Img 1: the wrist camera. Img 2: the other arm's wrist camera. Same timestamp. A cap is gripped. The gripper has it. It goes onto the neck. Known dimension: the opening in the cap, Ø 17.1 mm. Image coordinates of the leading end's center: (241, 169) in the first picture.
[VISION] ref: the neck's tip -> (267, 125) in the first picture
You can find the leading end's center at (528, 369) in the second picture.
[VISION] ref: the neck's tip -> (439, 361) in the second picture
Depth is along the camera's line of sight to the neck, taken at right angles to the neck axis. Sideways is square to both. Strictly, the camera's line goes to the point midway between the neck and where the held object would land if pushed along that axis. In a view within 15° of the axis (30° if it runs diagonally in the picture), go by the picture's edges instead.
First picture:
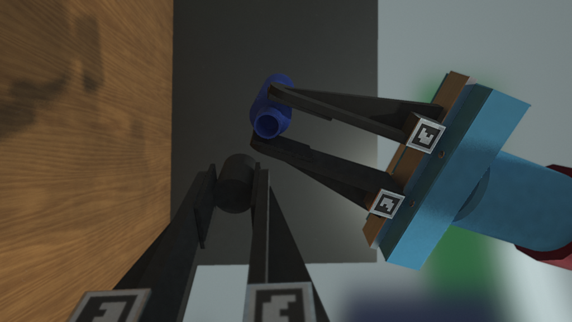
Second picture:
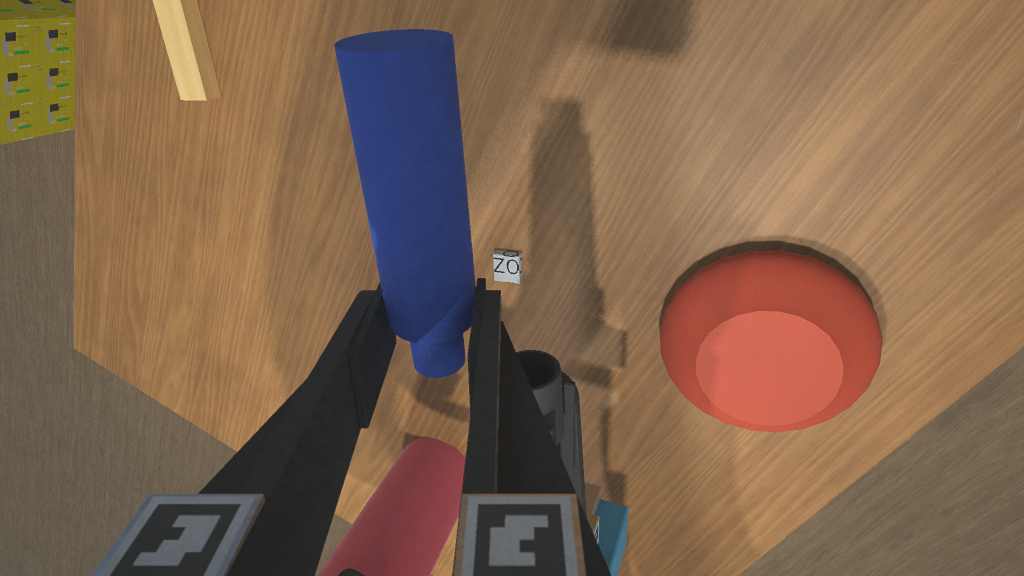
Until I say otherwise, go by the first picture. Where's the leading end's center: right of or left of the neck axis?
Left
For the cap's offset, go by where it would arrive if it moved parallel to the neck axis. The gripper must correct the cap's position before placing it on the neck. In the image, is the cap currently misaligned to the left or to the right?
To the left
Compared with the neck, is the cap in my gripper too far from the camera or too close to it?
It's too far from the camera.
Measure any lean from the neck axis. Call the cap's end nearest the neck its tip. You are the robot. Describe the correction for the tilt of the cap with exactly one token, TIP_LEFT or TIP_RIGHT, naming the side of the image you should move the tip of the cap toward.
TIP_RIGHT
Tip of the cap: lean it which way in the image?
Right
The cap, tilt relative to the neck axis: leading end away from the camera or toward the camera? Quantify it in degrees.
Toward, 3 deg
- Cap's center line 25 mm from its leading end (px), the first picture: (233, 195)
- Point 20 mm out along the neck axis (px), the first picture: (263, 139)
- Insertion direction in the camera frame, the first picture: [0.04, -0.41, 0.91]
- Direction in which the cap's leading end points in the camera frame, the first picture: [0.02, -0.46, 0.89]
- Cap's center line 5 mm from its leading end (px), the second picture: (529, 381)
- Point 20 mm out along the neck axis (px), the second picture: (446, 410)
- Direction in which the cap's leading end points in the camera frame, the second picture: [-0.08, -0.86, -0.50]
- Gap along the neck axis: 8.6 mm
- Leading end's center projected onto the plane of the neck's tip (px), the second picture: (527, 347)
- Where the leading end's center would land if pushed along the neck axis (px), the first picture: (244, 162)
